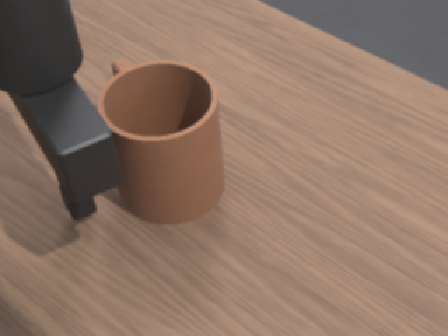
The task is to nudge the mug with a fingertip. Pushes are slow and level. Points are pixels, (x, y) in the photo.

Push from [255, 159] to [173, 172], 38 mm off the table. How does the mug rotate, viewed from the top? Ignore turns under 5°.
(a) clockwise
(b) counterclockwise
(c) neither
a

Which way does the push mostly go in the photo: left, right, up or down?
left
